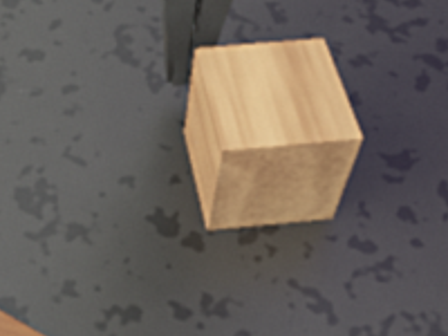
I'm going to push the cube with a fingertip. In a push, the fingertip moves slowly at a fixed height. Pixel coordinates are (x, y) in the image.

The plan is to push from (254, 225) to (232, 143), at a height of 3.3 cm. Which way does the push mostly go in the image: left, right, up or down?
up

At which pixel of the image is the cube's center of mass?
(264, 134)

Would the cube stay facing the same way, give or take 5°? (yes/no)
no
